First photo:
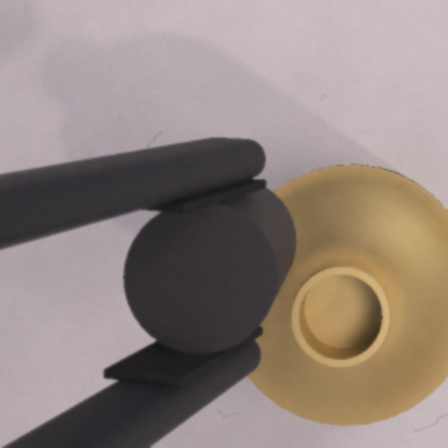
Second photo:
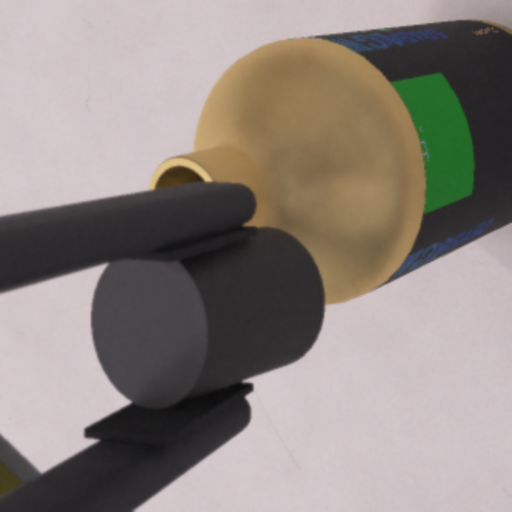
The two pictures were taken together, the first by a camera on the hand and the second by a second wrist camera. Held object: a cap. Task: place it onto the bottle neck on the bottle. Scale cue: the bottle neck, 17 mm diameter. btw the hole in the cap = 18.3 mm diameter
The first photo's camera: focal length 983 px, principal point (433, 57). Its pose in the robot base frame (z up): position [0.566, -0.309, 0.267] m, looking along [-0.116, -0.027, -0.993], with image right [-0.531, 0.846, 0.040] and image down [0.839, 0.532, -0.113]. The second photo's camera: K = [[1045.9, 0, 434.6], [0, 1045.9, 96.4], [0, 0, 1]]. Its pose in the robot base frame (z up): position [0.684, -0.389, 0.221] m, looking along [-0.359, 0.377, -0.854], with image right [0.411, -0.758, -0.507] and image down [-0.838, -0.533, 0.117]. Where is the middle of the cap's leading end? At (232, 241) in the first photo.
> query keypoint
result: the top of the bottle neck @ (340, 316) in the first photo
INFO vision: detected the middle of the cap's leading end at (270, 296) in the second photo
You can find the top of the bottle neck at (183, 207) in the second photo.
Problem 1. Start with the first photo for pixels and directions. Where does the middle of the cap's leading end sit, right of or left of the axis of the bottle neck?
Left
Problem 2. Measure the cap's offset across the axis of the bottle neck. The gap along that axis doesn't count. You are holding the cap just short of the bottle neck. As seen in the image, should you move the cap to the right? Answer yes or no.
Yes
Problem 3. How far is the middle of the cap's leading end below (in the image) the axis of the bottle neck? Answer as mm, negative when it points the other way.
-12
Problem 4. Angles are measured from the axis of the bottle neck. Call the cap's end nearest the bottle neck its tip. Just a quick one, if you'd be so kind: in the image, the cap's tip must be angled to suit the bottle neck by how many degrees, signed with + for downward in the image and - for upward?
+7°
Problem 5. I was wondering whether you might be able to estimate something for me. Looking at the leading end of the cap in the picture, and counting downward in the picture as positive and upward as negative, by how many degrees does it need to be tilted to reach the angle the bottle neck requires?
+7°
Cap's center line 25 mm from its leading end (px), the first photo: (201, 276)
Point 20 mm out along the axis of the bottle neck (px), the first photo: (333, 337)
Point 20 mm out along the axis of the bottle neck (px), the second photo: (86, 236)
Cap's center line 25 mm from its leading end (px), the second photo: (149, 326)
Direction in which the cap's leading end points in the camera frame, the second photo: [0.50, 0.01, 0.86]
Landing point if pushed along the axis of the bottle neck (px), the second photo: (276, 293)
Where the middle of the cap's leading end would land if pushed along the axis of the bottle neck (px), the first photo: (233, 241)
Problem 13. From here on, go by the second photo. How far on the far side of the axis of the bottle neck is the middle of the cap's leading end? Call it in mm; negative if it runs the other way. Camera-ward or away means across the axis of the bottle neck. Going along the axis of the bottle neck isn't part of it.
-13
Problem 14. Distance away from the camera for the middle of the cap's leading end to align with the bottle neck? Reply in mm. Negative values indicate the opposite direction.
13
